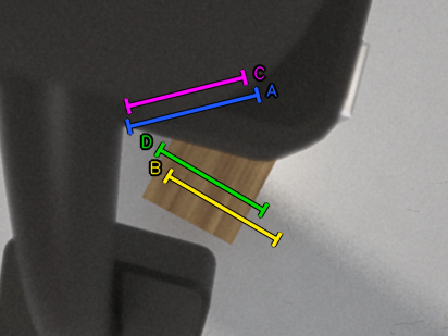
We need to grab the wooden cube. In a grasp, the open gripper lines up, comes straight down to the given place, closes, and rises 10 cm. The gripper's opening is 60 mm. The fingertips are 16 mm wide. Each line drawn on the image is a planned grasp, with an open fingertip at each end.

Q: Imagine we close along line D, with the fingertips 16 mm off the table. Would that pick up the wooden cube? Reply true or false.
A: true
